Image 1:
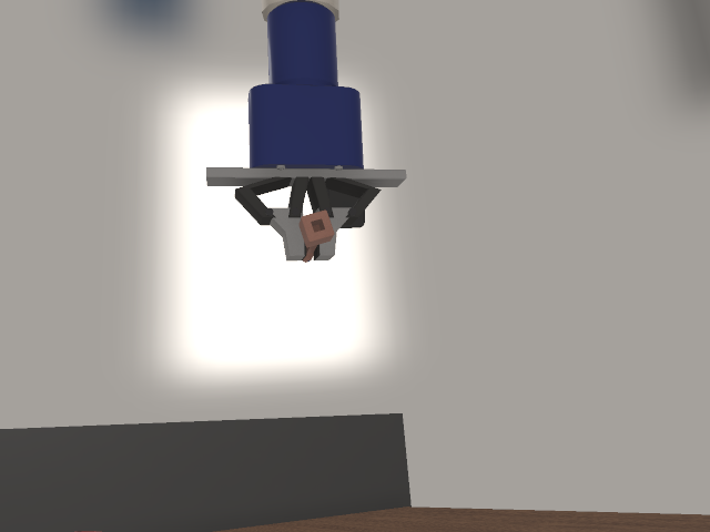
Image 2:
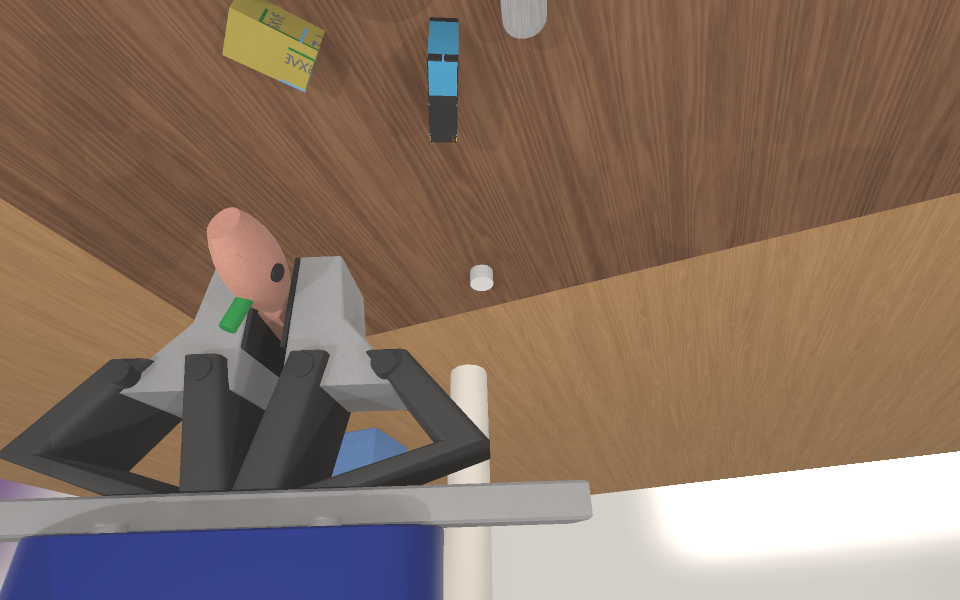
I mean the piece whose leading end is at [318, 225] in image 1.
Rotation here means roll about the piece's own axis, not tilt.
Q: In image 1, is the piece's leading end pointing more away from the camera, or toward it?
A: toward

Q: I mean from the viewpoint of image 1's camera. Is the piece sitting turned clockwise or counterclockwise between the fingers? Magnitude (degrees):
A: counterclockwise, 16°

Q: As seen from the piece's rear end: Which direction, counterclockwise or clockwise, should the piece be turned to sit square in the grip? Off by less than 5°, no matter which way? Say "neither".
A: counterclockwise
